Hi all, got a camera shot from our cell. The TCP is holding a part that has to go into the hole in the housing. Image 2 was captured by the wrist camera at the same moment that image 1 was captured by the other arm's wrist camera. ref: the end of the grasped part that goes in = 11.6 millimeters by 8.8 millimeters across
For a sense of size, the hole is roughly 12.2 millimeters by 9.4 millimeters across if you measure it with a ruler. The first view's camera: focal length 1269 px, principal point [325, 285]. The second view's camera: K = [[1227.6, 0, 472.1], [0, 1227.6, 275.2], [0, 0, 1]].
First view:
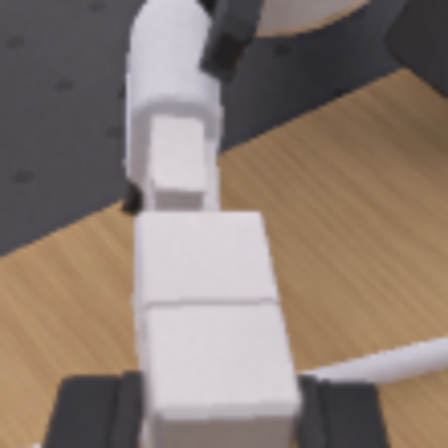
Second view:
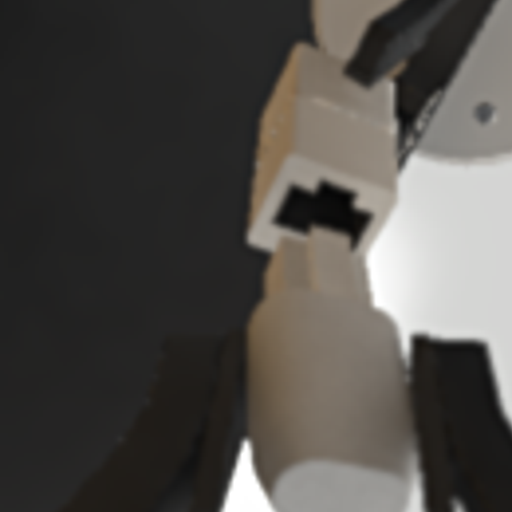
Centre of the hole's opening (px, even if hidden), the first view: [196, 261]
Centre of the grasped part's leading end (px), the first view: [174, 222]
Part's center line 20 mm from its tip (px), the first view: [172, 127]
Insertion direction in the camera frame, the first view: [0.17, 0.66, -0.73]
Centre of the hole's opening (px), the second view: [322, 218]
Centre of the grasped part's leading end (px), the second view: [316, 264]
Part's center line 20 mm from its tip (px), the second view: [326, 360]
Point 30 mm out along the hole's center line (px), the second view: [317, 366]
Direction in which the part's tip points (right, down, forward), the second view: [-0.16, -0.57, 0.81]
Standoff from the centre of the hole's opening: 7.7 mm
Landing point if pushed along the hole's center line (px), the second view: [317, 230]
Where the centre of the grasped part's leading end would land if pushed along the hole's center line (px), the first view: [179, 261]
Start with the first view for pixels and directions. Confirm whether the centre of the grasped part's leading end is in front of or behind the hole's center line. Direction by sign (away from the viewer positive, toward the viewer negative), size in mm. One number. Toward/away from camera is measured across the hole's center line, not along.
-0.5
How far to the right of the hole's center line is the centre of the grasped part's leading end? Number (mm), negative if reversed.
-2.0
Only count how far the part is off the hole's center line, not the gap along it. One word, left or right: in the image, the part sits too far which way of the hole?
left
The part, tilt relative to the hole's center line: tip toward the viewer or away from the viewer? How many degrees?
3° away
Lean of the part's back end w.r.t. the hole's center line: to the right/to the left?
Right
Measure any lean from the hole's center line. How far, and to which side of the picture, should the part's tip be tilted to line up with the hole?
4° to the right
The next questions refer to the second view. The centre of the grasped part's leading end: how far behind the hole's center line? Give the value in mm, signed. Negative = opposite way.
+2.0
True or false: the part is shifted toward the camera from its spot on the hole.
False
